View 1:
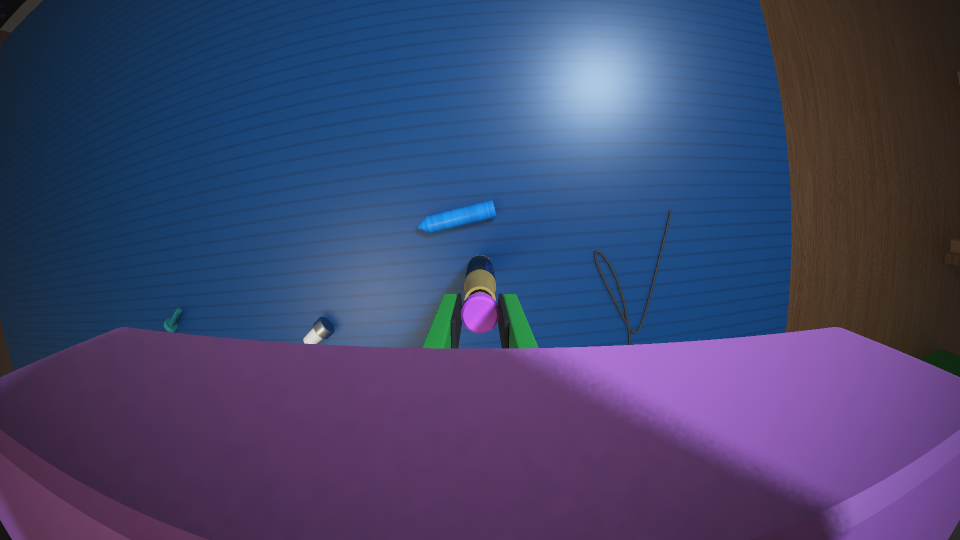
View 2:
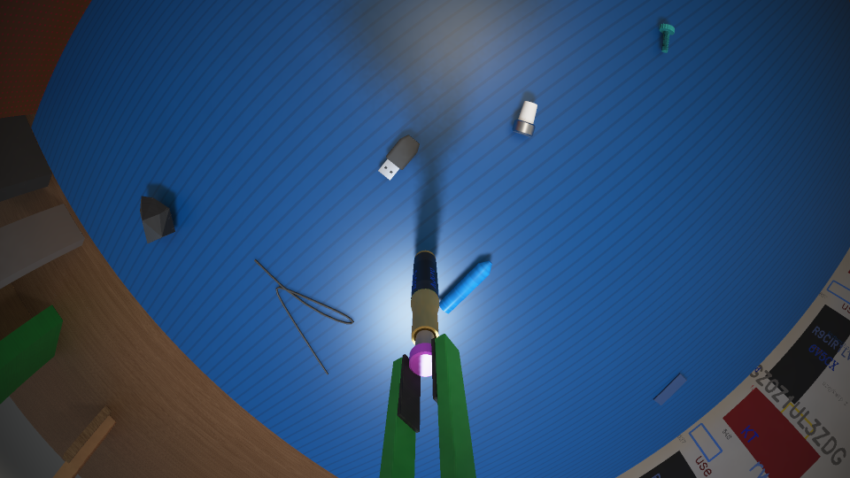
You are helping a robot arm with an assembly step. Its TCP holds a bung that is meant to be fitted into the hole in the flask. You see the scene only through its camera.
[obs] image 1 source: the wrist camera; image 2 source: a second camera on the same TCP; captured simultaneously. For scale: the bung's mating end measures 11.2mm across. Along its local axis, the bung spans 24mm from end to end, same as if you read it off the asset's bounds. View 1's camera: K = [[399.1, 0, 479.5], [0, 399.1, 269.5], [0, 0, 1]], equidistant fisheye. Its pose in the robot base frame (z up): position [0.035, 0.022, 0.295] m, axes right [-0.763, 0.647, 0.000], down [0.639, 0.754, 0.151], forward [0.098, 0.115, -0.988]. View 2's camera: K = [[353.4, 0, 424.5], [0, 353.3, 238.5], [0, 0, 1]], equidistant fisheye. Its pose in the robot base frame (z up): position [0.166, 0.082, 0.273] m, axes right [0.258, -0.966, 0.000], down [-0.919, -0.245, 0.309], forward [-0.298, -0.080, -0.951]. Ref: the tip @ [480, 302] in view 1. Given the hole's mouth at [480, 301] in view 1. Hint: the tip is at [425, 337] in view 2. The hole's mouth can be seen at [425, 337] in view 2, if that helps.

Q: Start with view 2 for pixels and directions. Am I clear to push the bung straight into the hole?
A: Yes. It's lined up and straight, so slide it straight in.

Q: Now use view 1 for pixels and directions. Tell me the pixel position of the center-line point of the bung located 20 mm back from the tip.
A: [480, 312]

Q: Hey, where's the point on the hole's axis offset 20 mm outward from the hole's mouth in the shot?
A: [480, 312]

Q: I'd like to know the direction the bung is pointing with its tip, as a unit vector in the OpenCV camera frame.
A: [0.00, -0.15, 0.99]

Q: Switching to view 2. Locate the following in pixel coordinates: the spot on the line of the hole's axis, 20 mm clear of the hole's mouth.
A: [425, 360]

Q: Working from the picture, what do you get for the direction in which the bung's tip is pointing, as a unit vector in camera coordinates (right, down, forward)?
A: [0.00, -0.31, 0.95]

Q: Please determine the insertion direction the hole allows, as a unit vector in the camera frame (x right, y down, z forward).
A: [0.00, -0.31, 0.95]

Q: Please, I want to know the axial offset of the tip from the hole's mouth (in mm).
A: 0.2 mm

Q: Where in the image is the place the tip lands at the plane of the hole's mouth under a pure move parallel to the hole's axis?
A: [425, 337]

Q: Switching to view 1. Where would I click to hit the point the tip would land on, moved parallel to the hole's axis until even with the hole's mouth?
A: [480, 301]
